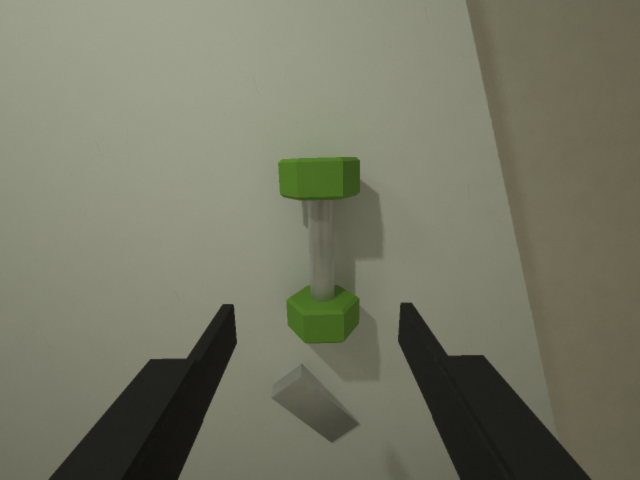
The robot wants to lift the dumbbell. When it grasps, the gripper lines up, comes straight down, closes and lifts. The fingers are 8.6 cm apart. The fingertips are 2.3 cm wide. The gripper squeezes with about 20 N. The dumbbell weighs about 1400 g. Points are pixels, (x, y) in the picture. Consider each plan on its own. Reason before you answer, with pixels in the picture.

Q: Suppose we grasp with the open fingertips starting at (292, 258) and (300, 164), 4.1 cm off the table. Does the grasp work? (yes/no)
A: Way in: a finger hits the dumbbell at (313, 164).
Answer: no

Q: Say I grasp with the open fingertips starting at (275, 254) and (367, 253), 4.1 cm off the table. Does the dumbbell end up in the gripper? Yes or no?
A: Way in: clear.
The fingers overlap it by 0.3 cm from their tips.
They meet a corner or a slope.
That's too steep for friction to hold.
Answer: No
